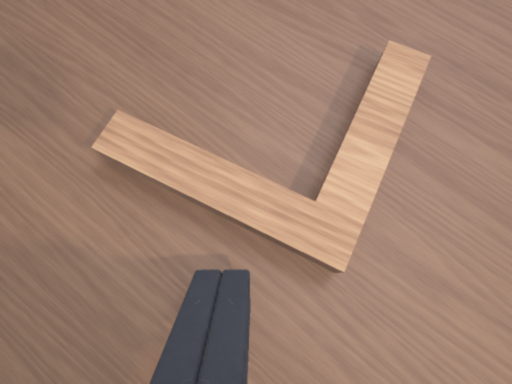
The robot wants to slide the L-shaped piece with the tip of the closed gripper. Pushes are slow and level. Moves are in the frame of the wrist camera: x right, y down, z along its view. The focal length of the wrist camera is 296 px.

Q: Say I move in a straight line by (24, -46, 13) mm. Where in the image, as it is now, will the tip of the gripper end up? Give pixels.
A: (268, 198)

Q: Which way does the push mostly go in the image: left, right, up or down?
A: up

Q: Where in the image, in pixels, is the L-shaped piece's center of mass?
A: (289, 163)

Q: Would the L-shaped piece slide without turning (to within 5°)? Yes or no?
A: Yes
